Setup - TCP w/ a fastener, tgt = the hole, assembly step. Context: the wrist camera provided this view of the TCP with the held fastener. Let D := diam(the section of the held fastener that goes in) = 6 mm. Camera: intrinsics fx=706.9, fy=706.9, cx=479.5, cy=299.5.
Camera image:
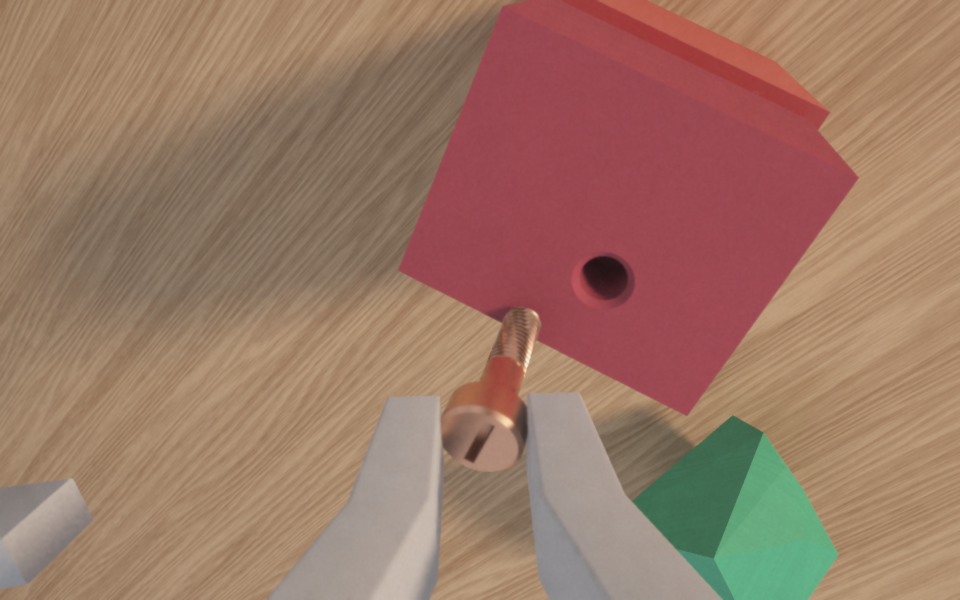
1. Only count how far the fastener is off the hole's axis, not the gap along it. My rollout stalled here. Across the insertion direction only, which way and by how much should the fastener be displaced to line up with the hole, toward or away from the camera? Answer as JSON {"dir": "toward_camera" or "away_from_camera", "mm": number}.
{"dir": "toward_camera", "mm": 10.7}
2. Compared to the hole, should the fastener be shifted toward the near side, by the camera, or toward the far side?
Toward the near side, 10.7 mm.
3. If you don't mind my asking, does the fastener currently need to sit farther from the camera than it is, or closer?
closer
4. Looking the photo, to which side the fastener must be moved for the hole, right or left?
Right
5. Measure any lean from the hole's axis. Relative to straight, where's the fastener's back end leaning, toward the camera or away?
It's leaning away from the camera.
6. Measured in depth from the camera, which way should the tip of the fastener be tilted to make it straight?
Away from the camera
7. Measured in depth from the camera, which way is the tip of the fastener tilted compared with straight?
Toward the camera
